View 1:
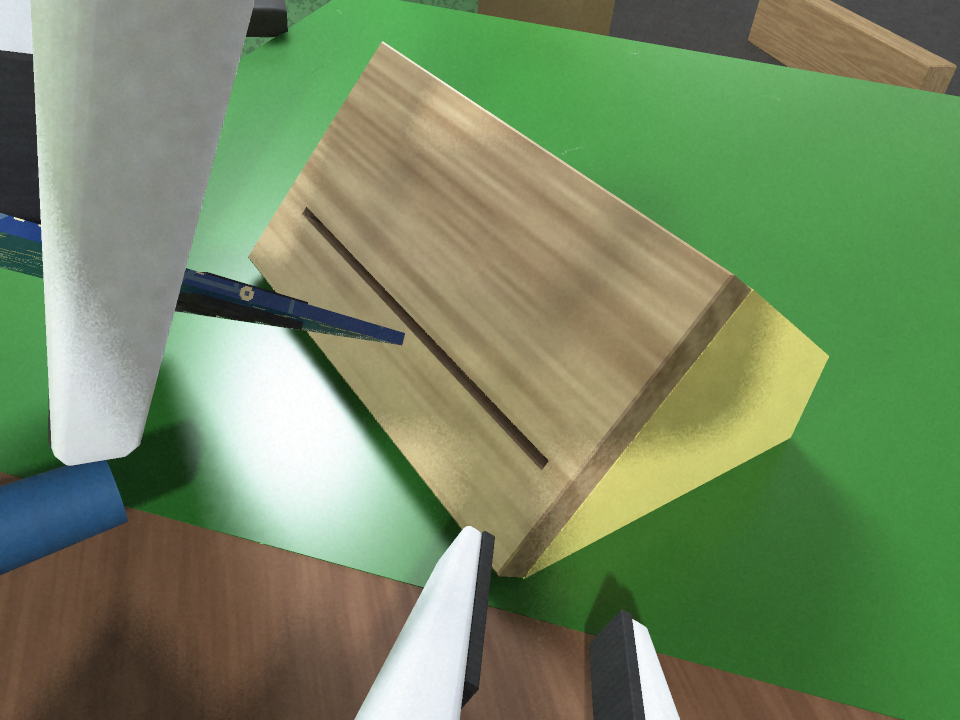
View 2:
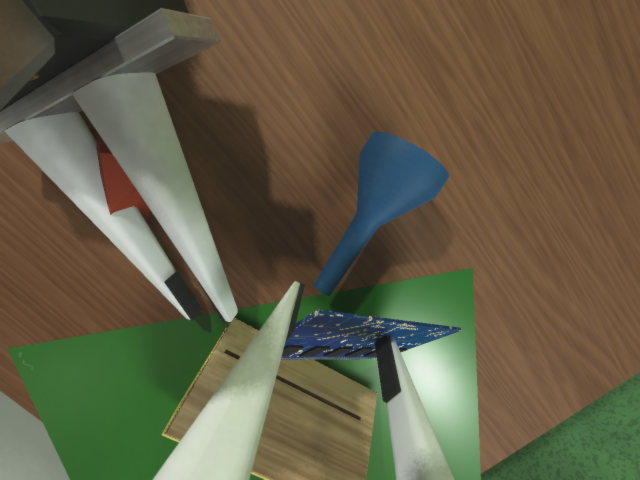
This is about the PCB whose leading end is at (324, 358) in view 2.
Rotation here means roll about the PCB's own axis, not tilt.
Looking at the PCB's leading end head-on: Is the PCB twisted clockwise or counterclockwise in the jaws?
clockwise
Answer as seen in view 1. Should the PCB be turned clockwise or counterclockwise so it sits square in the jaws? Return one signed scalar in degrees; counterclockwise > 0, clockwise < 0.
-28
